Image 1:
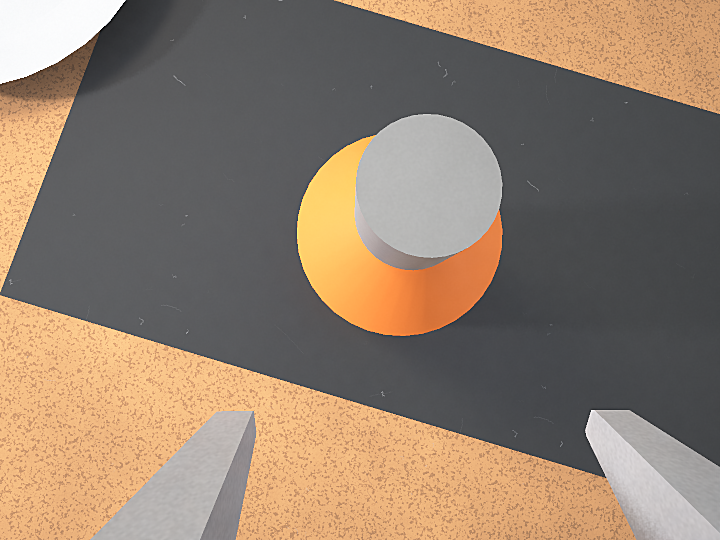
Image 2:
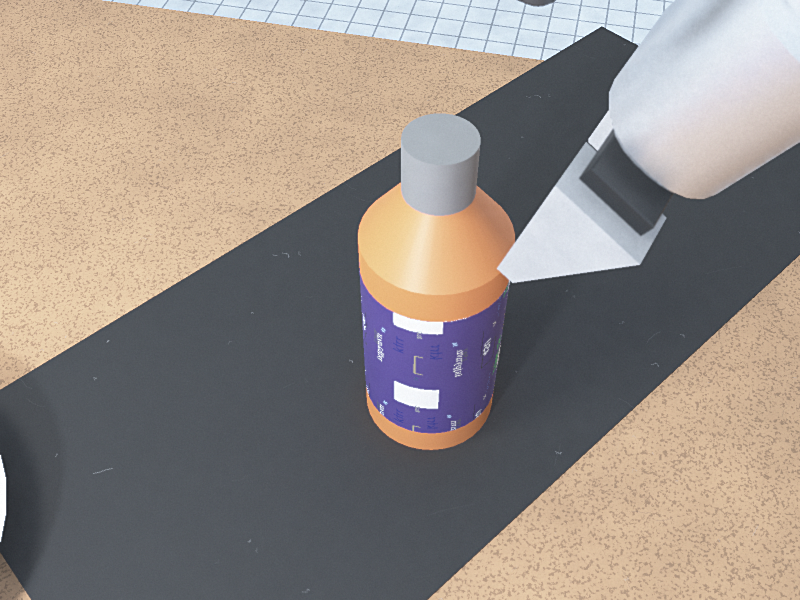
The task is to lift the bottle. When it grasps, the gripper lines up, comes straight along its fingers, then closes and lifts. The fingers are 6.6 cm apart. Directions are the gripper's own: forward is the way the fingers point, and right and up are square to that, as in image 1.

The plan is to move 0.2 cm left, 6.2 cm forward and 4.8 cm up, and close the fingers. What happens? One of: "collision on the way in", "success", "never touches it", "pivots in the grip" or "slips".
success

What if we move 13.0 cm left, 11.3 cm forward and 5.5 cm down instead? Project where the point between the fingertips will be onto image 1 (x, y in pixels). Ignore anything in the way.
(109, 338)

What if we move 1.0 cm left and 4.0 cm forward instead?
(367, 317)

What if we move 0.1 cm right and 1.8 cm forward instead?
(415, 364)

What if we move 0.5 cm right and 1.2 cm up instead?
(455, 372)
